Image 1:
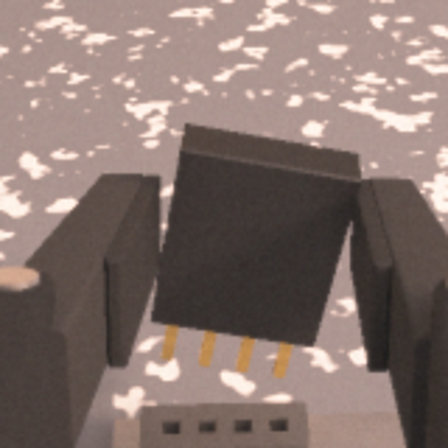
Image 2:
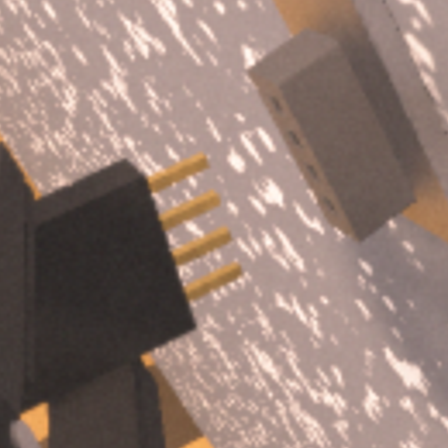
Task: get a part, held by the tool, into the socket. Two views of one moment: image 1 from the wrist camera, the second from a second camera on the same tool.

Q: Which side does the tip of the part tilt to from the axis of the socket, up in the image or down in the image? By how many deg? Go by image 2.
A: down, 9 deg

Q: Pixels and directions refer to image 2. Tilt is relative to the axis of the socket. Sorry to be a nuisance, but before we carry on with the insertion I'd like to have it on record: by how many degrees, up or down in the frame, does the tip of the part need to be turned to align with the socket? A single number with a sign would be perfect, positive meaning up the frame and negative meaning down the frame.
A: +9°

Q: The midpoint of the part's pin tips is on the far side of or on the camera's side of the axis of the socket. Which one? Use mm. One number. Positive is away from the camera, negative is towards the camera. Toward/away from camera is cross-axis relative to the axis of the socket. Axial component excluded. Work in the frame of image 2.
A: -0.4

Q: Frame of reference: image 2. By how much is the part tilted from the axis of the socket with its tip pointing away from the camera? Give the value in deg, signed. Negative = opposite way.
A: 5

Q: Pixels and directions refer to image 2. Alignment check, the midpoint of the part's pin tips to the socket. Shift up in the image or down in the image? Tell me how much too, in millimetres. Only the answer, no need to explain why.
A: up, 0.1 mm

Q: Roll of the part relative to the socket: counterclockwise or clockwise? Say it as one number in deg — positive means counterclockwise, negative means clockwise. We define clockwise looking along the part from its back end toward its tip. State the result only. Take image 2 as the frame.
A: -3
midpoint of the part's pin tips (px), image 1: (222, 365)
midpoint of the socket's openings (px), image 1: (224, 425)
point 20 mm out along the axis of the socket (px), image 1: (220, 320)
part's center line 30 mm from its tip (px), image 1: (264, 184)
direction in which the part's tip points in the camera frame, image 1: [-0.21, 0.81, 0.55]
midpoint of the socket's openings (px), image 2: (303, 156)
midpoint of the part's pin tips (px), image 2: (222, 215)
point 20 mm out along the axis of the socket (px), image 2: (168, 253)
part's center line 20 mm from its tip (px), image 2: (70, 288)
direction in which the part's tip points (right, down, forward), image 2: [0.90, -0.42, 0.13]
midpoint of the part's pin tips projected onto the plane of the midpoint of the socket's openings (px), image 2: (304, 157)
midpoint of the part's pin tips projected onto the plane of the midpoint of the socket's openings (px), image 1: (224, 426)
